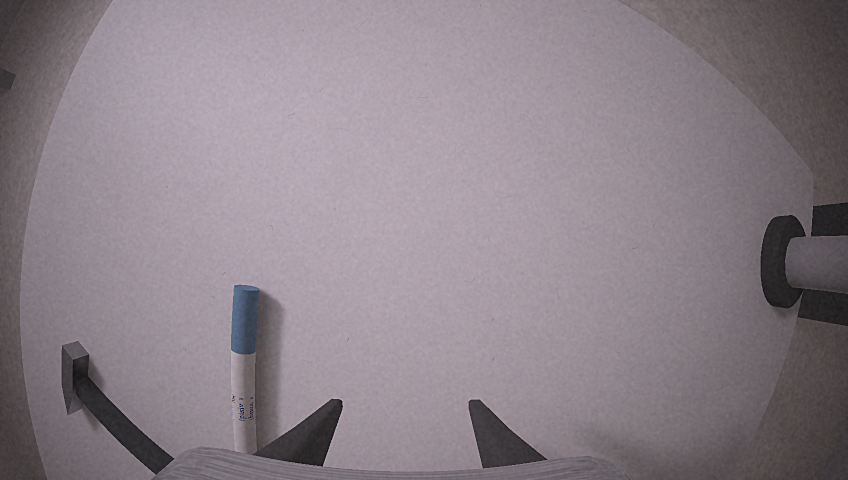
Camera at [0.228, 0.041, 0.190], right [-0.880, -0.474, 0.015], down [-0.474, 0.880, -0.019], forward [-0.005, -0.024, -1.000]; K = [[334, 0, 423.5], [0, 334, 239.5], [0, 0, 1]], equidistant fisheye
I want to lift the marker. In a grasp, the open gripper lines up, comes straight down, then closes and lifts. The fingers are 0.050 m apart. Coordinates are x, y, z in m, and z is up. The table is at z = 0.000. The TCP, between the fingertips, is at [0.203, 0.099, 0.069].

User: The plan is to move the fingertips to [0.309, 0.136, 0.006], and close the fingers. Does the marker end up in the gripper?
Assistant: Yes

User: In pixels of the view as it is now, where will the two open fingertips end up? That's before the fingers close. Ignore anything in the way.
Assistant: [203, 315] and [267, 321]

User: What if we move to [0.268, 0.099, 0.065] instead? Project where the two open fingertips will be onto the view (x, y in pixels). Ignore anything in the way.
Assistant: [217, 320] and [323, 328]

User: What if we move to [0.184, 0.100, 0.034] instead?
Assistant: [391, 391] and [490, 389]
